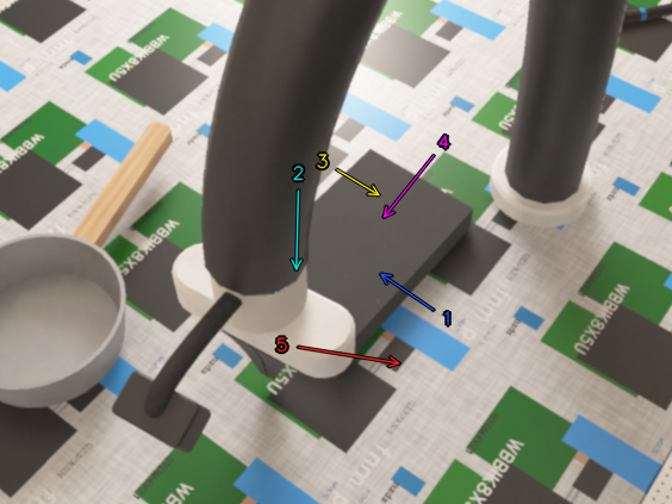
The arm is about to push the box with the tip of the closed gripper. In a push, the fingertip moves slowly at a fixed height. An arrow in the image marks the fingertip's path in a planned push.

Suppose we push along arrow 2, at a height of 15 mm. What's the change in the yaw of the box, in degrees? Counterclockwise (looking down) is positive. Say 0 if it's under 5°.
21
